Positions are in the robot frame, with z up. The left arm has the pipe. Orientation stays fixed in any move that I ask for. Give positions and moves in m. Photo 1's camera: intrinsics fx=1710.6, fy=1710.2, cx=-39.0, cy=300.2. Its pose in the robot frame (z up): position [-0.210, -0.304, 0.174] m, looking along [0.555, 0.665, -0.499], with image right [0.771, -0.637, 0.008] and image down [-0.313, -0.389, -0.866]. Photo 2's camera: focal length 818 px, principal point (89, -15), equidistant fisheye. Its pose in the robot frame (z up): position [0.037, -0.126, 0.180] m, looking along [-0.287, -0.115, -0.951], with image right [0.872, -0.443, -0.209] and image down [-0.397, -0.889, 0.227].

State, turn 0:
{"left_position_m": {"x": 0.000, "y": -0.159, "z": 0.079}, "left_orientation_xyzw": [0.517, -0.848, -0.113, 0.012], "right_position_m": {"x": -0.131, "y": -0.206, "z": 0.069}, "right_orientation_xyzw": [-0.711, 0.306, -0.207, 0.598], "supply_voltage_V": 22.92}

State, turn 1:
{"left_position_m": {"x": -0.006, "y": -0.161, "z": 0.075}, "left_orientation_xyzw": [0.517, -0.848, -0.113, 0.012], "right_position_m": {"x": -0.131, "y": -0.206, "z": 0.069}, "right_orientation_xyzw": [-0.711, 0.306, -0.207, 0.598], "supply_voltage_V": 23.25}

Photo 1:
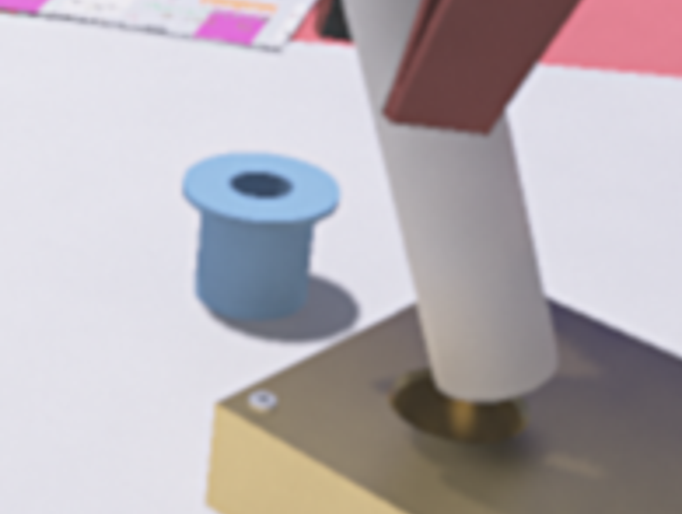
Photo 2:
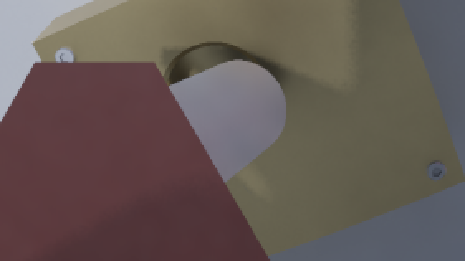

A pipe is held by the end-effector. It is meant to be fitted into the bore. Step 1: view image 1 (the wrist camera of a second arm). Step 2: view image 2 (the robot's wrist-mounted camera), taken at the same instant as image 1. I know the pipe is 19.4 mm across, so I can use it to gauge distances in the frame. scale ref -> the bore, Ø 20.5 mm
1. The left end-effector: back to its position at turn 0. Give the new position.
{"x": 0.000, "y": -0.159, "z": 0.079}

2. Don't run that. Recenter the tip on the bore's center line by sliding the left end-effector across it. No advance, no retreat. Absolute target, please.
{"x": -0.011, "y": -0.158, "z": 0.075}
